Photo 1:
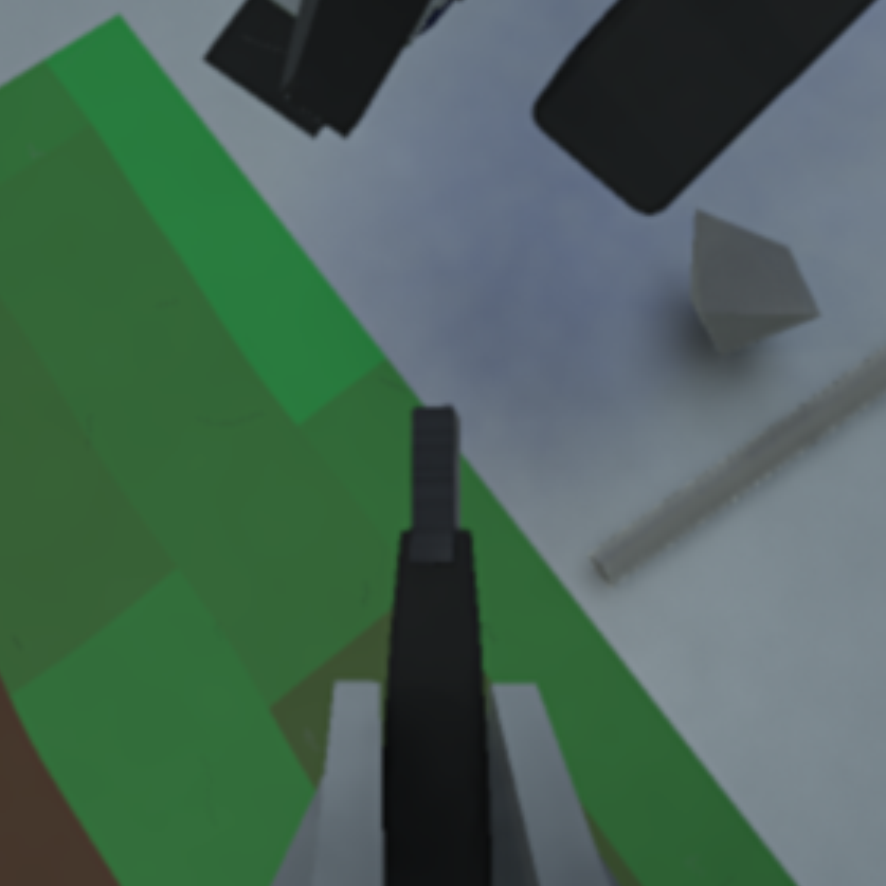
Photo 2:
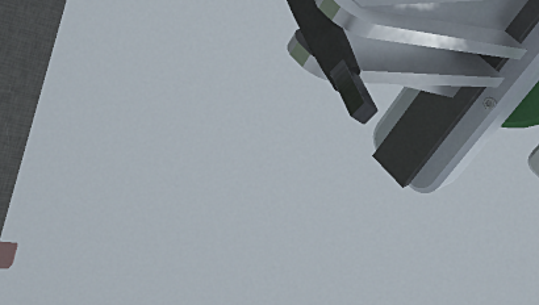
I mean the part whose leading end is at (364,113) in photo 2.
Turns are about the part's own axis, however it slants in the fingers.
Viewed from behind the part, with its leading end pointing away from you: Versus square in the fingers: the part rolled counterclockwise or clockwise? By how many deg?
13° counterclockwise
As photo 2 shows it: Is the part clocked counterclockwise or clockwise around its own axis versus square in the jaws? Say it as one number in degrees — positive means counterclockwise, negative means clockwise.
-13
